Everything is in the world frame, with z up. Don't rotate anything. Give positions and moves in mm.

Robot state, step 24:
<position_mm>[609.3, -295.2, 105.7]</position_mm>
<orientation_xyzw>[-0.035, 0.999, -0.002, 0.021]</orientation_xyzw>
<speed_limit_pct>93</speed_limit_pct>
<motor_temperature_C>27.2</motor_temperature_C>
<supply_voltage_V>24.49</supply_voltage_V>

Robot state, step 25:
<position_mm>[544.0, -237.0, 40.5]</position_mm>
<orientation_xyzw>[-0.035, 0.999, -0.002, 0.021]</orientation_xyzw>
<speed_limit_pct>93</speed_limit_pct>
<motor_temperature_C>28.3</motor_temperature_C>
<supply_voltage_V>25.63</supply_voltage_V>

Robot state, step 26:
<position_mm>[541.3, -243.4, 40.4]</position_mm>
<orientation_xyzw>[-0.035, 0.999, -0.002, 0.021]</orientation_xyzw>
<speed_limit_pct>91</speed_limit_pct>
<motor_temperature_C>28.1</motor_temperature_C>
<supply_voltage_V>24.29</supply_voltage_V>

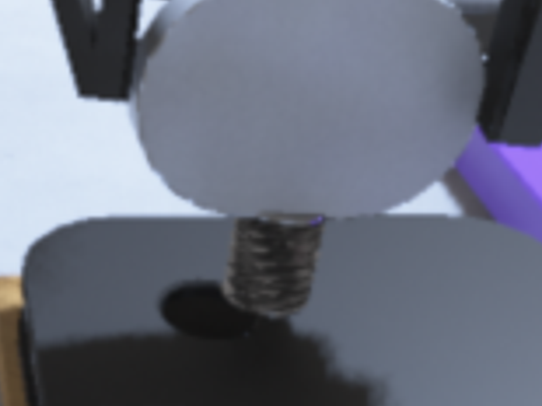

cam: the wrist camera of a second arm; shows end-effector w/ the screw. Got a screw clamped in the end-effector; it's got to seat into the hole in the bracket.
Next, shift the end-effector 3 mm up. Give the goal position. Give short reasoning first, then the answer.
Now at [541.3, -243.4, 40.4]
Move by [0.0, 0.0, 3.0]
x: 541.3 + 0.0 = 541.3
y: -243.4 + 0.0 = -243.4
z: 40.4 + 3.0 = 43.4
Answer: [541.3, -243.4, 43.4]
